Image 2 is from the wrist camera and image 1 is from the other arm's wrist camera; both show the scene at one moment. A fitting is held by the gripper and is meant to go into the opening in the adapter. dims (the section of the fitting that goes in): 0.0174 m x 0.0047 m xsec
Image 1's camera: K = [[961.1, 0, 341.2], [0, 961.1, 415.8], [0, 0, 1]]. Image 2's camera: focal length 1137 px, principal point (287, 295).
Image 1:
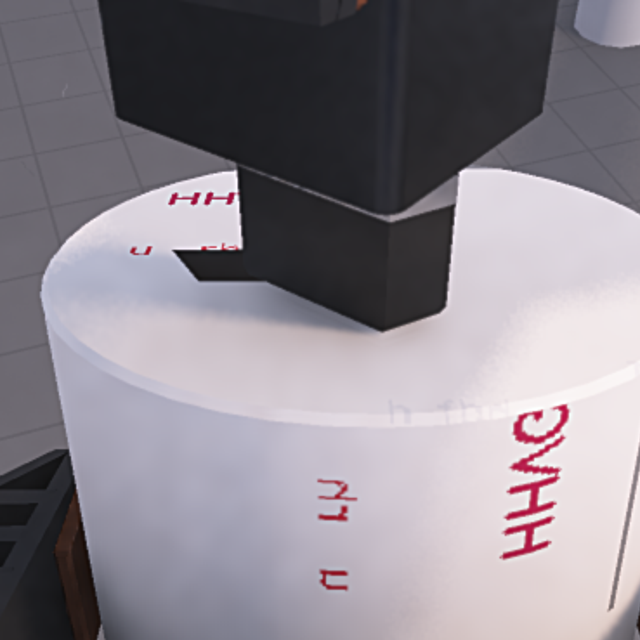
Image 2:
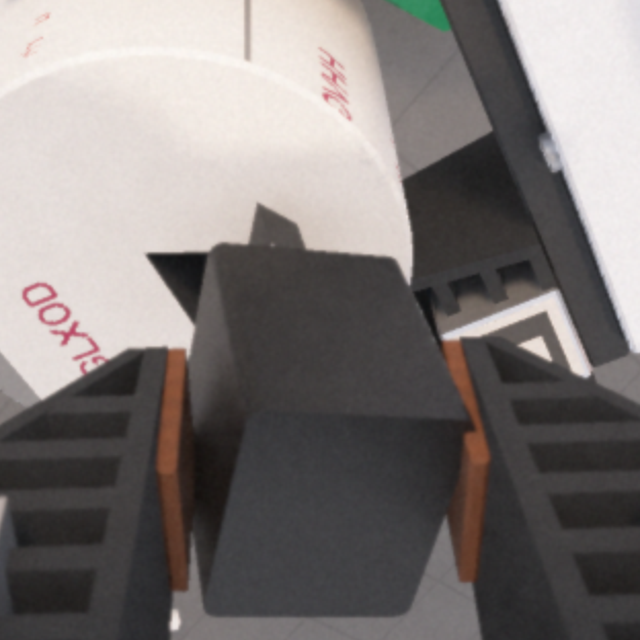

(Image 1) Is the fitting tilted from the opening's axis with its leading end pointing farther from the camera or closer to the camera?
Farther
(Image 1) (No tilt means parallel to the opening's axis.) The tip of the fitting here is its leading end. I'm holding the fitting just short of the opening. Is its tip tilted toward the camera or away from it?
Away from the camera.
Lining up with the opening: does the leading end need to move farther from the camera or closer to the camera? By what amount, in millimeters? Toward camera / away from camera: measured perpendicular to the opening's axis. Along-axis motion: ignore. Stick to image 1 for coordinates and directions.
8 mm farther
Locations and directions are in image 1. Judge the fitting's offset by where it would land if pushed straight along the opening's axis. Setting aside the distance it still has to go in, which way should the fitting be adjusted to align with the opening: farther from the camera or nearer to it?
Farther
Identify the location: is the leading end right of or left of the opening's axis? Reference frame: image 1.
Right
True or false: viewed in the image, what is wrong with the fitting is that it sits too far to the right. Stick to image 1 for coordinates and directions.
True
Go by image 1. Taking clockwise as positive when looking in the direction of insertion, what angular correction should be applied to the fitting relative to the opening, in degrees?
-37°
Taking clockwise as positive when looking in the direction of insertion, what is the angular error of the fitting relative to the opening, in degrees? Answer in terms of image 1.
37°
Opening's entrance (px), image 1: (291, 264)
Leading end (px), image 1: (330, 288)
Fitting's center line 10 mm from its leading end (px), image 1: (330, 166)
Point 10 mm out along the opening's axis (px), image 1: (287, 142)
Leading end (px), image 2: (262, 270)
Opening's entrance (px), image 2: (215, 308)
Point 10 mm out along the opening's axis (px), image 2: (213, 368)
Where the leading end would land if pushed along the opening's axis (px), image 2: (262, 264)
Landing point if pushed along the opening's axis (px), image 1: (331, 302)
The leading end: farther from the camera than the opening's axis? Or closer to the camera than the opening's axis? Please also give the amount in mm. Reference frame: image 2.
6 mm closer
